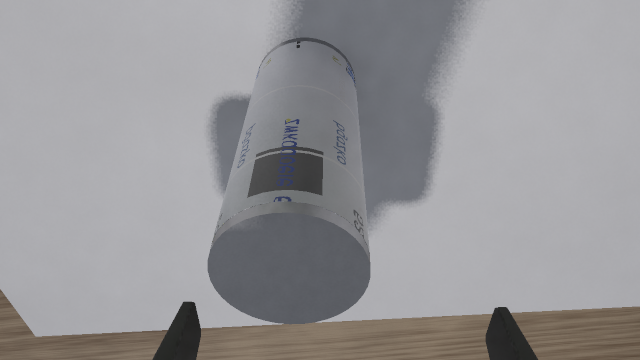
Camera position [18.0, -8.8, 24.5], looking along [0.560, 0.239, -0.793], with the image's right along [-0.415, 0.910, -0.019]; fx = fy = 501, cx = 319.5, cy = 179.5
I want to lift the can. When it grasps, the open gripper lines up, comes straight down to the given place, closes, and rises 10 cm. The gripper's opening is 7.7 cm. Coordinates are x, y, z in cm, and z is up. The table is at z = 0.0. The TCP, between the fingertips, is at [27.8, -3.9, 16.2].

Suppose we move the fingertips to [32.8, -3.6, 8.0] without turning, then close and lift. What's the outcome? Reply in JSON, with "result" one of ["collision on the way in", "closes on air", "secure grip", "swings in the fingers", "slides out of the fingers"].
{"result": "slides out of the fingers"}

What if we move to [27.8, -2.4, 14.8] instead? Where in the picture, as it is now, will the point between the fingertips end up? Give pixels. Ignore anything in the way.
[387, 294]

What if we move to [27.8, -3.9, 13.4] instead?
[341, 246]

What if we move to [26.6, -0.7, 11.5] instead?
[440, 211]
